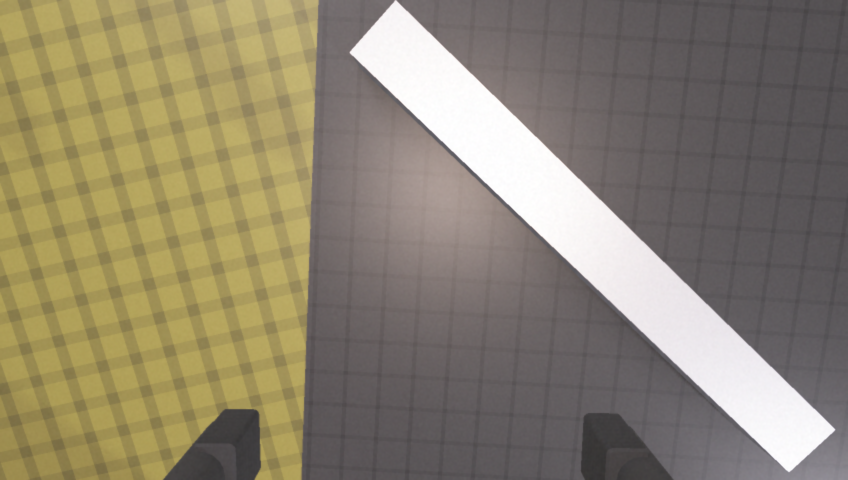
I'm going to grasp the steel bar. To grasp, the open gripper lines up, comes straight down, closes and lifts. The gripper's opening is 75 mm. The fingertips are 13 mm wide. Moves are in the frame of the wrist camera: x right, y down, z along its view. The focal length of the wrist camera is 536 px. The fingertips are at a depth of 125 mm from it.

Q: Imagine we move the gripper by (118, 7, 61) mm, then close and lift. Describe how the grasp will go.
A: It swings in the fingers, since they grip too far from its center of mass.

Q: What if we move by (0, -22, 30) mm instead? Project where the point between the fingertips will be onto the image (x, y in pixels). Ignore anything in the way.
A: (421, 326)
